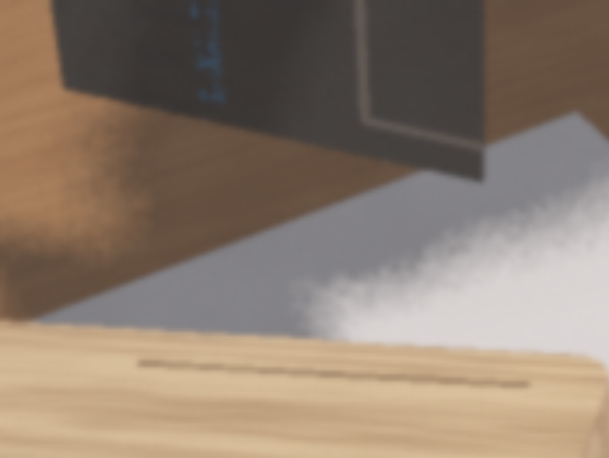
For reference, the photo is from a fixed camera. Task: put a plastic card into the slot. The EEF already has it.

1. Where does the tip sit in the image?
(273, 135)
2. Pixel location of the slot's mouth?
(331, 372)
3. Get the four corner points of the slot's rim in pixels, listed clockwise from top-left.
(144, 358), (524, 380), (521, 387), (141, 365)
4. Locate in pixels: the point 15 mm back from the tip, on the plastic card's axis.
(266, 36)
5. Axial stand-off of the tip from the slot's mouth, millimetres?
36.6 mm
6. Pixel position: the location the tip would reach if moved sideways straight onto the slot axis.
(272, 136)
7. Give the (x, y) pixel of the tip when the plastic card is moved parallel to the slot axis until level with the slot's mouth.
(332, 371)
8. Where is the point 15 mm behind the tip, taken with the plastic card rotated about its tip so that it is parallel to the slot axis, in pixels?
(247, 28)
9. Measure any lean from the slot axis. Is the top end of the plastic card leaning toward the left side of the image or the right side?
Right side
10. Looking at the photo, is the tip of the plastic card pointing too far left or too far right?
It's pointing too far left.
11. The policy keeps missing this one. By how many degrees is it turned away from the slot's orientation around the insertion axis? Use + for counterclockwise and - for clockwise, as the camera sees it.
-2°
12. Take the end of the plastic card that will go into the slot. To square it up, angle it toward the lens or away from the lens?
Toward the lens
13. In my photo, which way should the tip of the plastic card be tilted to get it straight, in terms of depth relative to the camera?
Toward the camera
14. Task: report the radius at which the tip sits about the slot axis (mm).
0.2 mm
